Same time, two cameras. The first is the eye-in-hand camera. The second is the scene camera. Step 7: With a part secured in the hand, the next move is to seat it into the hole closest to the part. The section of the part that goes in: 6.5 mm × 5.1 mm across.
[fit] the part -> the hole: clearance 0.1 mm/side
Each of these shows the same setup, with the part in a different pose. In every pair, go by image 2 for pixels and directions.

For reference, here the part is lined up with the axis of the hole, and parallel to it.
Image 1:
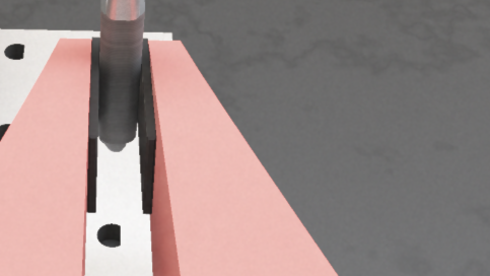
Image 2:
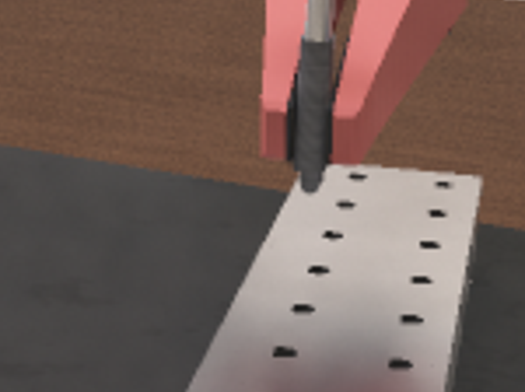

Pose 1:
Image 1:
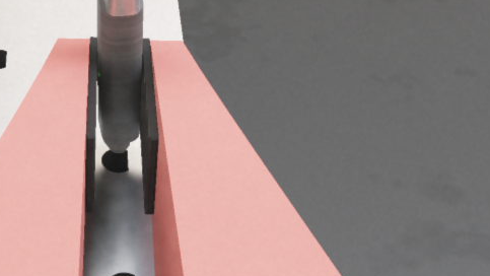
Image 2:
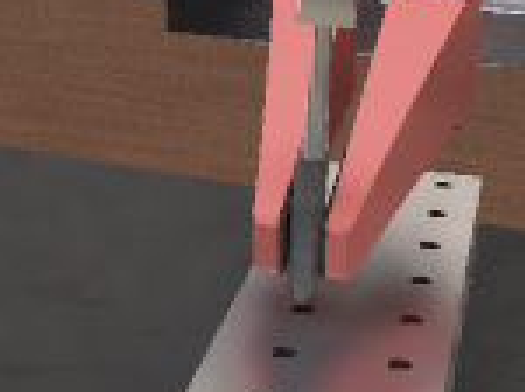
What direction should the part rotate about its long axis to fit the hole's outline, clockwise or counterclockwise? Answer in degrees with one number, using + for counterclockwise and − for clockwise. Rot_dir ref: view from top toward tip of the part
-6.5

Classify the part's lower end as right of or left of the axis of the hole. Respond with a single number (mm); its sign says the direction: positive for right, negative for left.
-0.2

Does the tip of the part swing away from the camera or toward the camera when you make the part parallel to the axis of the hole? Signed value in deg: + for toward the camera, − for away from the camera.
2.1

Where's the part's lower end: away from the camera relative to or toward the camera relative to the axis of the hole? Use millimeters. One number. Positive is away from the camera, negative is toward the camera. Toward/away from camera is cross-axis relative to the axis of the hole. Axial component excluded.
-1.3
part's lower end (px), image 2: (300, 299)
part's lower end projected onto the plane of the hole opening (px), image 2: (299, 310)

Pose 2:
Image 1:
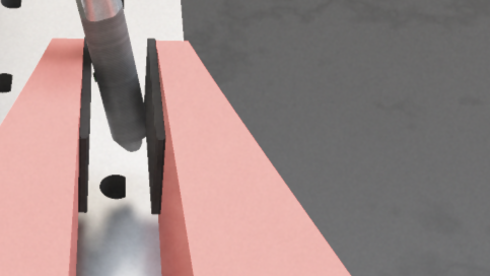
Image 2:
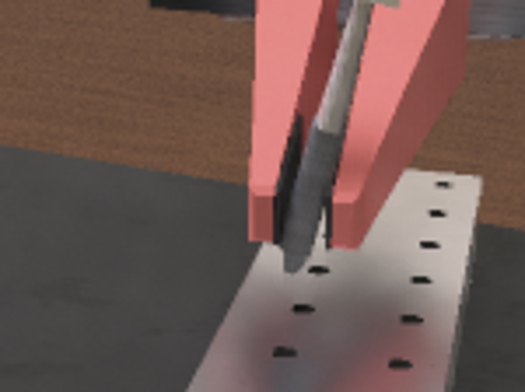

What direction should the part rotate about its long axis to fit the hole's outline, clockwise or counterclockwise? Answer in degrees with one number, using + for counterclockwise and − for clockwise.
-11.4

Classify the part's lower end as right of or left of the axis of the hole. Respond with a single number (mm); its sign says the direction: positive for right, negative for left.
-3.4

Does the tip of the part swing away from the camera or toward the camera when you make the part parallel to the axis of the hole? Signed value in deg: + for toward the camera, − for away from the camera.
2.0

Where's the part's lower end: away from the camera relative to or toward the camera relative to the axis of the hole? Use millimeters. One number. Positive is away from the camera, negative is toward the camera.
-2.0
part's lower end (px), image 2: (288, 270)
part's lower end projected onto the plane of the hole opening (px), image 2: (286, 310)
